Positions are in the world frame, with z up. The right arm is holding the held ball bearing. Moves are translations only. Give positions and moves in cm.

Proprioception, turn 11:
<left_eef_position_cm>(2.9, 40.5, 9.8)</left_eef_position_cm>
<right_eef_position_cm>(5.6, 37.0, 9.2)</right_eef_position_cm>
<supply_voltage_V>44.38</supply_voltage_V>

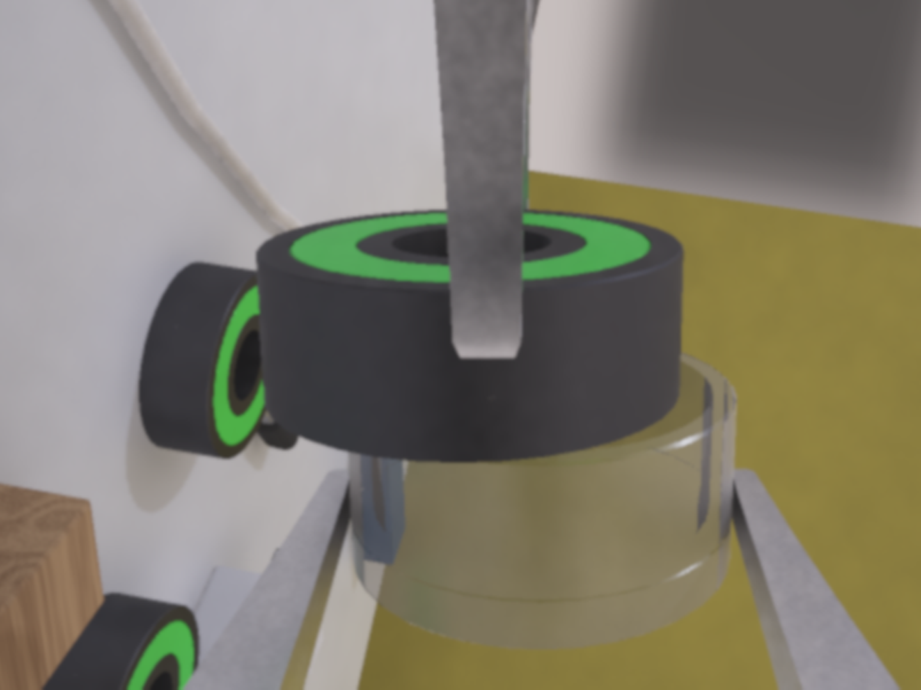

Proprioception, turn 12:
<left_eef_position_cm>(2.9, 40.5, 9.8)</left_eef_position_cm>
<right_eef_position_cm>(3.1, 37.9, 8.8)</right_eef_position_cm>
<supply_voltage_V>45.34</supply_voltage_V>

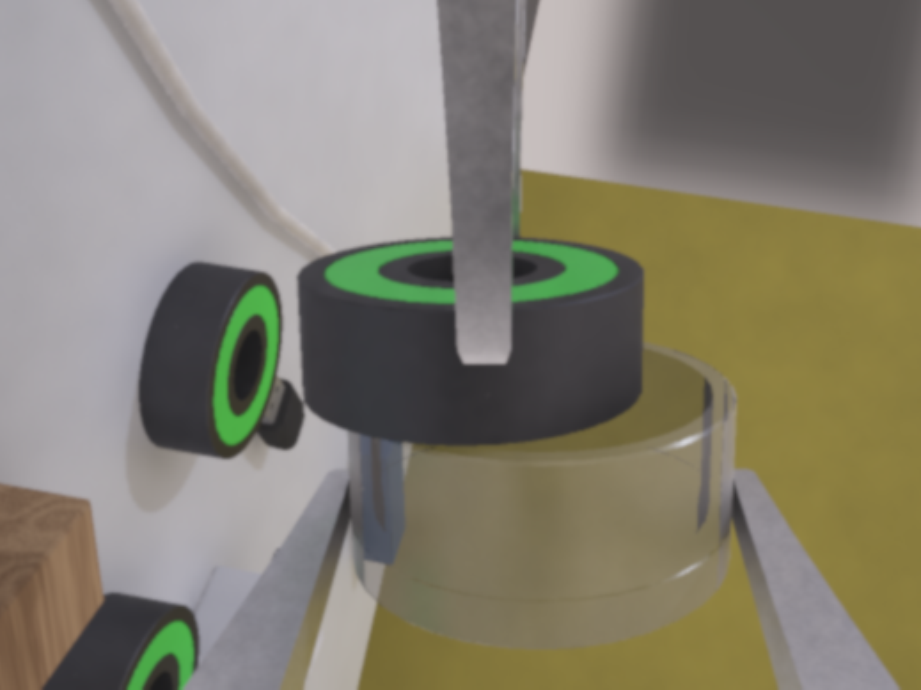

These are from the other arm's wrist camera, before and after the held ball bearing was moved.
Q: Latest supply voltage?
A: 45.34 V
